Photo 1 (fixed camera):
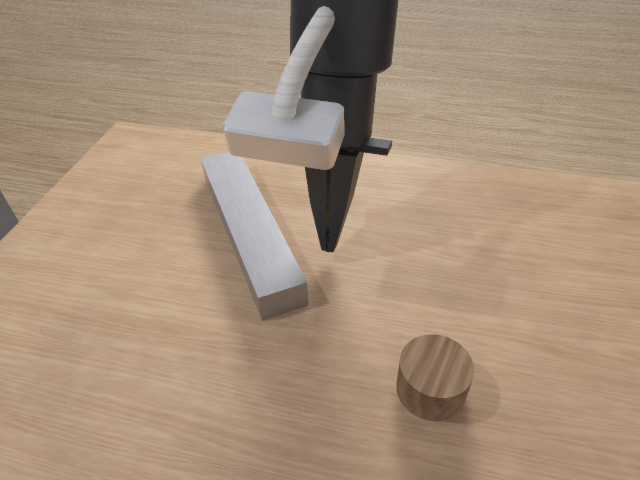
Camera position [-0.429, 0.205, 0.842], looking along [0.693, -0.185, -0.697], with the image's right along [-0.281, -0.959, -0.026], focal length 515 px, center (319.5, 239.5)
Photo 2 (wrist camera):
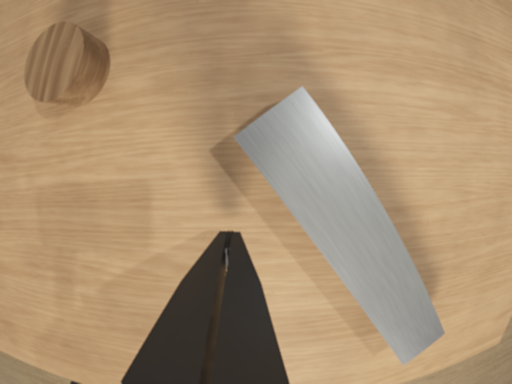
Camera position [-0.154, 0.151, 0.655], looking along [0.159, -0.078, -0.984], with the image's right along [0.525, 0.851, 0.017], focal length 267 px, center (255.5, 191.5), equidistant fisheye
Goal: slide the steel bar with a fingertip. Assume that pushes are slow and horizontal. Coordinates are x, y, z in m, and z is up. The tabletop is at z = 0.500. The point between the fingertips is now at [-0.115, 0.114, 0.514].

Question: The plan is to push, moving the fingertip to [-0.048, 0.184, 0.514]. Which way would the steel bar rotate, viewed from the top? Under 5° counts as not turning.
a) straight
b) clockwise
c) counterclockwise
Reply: a

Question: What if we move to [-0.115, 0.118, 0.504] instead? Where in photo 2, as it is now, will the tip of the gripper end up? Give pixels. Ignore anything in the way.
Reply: [237, 230]

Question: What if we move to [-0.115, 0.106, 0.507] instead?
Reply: [220, 241]

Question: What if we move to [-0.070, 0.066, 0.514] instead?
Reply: [208, 327]

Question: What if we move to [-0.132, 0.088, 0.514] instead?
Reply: [177, 237]
